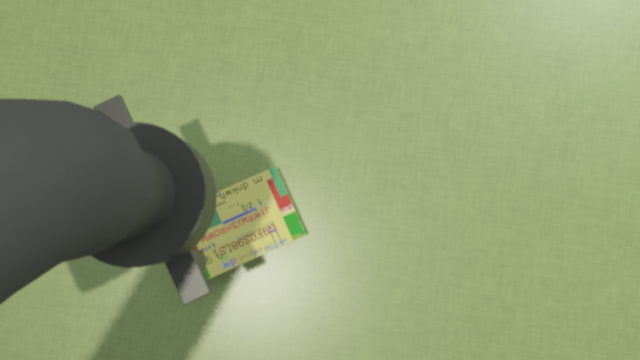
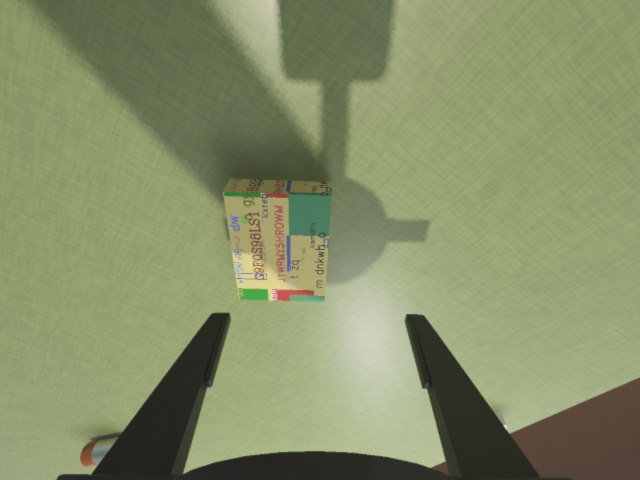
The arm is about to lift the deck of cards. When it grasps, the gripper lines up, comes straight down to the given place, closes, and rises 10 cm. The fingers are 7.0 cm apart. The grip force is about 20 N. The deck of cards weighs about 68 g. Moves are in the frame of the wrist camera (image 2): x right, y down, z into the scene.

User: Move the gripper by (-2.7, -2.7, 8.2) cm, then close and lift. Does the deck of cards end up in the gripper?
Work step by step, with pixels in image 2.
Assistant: Open fingertips: (223, 244) and (330, 245)
Their height above the table: 0.7 cm
Way in: clear.
The fingers overlap it by 1.0 cm from their tips.
Width at the pads: 5.9 cm
Once gripped, the pads press on it head-on.
Weight: about 68 g
Center of mass: (281, 245), 0.2 cm horizontally from the middle of where it's gripped
The pads can hold that.
Answer: Yes

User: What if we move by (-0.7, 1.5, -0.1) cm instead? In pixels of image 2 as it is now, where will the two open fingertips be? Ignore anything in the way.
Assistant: (213, 354) and (389, 356)
